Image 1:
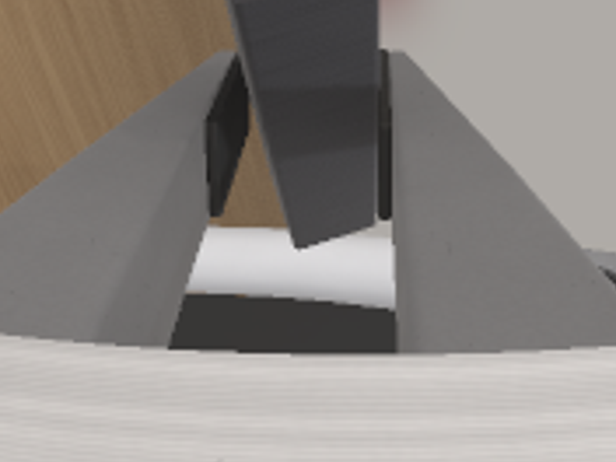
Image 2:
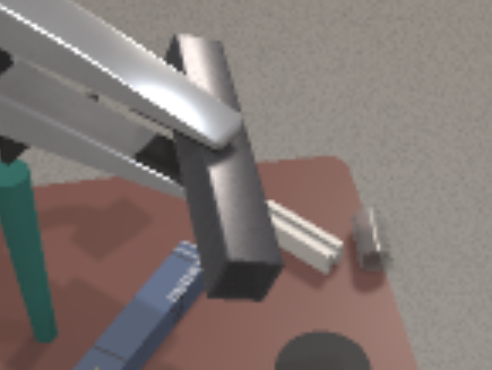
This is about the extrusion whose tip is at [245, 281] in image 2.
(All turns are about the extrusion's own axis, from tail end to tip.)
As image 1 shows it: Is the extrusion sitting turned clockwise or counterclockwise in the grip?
counterclockwise
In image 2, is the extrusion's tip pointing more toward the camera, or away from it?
toward
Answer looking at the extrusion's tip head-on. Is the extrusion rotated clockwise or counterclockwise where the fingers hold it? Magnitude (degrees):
clockwise, 19°
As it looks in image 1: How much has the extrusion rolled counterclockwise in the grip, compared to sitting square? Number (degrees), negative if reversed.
+19
